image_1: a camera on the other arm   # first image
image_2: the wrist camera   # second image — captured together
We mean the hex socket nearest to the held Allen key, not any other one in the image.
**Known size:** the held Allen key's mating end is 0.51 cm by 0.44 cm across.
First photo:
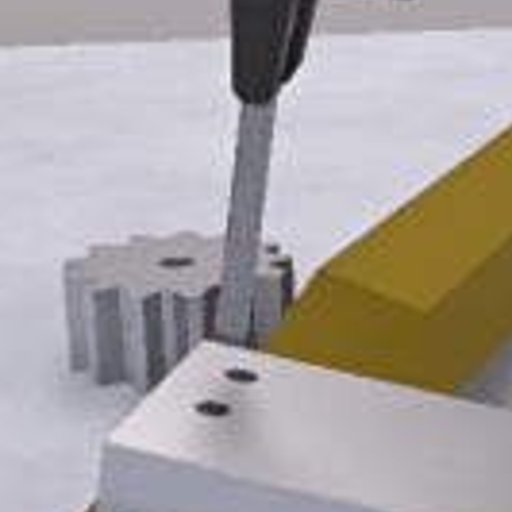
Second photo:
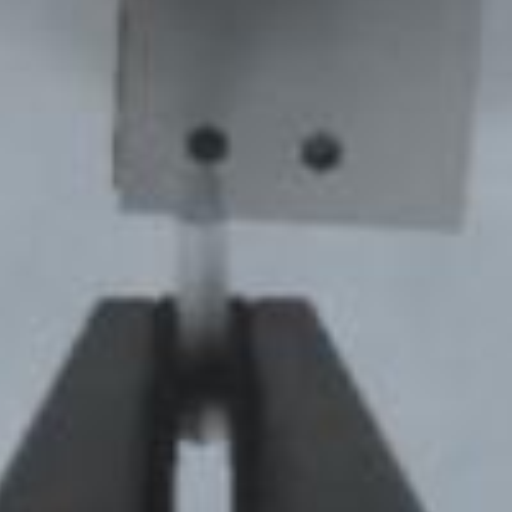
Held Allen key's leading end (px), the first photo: [231, 331]
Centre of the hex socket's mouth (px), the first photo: [241, 375]
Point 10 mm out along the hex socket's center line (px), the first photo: [249, 313]
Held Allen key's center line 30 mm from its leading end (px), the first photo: [254, 135]
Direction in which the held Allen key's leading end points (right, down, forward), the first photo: [-0.11, 0.87, 0.49]
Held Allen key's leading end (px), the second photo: [202, 183]
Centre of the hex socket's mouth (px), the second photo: [207, 145]
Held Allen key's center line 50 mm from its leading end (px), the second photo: [203, 384]
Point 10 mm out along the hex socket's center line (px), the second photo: [204, 175]
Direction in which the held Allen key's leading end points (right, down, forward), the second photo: [0.03, -0.25, 0.97]
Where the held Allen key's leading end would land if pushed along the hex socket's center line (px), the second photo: [205, 163]
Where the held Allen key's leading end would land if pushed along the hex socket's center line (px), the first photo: [226, 372]
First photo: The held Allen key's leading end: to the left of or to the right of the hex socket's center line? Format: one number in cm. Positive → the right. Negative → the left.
-0.23
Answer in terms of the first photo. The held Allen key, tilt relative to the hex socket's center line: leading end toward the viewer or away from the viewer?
Away
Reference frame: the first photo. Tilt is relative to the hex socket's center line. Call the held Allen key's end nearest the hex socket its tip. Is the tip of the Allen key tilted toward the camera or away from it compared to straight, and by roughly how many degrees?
Away from the camera, 2.3°
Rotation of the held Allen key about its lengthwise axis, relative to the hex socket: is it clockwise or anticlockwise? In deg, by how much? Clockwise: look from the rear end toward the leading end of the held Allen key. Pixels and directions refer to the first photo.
Unclear from this view: probably between 14.0° clockwise and 15.0° anticlockwise. A closer look or another angle would help.
